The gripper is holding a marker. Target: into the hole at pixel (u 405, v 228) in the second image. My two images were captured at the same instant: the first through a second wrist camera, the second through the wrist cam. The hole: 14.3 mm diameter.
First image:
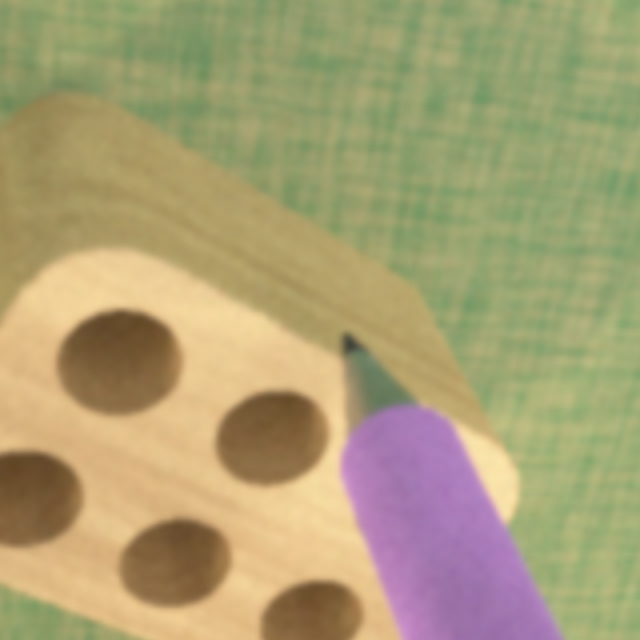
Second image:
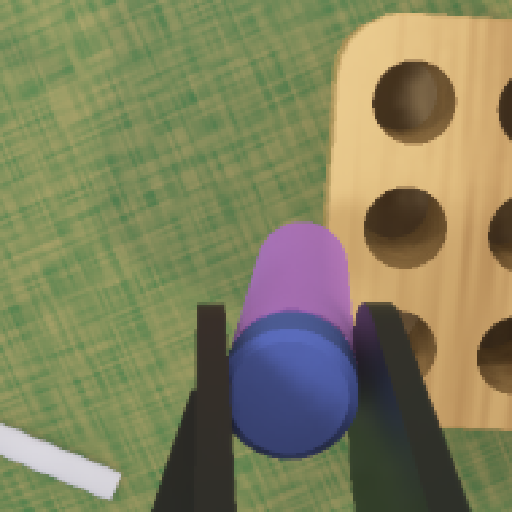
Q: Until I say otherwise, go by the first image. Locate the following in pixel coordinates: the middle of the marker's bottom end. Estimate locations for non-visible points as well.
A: (346, 336)

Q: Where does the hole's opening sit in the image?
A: (273, 439)

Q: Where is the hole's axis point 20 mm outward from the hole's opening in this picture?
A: (305, 534)

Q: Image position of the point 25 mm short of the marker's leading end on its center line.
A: (396, 449)

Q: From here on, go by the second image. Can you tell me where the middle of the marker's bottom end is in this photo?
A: (305, 234)

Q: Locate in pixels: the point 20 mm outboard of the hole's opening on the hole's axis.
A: (415, 248)

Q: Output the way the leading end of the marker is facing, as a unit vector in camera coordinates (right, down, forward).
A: [0.11, 0.00, 0.99]

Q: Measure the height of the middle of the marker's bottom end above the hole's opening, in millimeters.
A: 2.2

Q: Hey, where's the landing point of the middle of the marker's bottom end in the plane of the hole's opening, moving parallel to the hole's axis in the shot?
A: (305, 232)

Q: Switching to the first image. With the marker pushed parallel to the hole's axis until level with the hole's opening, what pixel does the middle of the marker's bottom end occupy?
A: (342, 327)

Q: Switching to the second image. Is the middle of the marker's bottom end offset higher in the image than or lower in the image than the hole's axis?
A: lower

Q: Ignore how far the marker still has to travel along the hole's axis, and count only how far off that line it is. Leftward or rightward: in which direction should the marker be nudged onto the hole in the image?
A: Rightward

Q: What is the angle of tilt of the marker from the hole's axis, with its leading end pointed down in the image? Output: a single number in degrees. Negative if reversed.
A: -1

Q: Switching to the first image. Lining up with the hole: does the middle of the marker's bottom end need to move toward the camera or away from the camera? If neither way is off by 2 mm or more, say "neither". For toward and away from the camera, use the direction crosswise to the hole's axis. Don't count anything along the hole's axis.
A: away

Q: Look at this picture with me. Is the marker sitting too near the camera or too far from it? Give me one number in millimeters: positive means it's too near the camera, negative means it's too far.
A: +11.5 mm
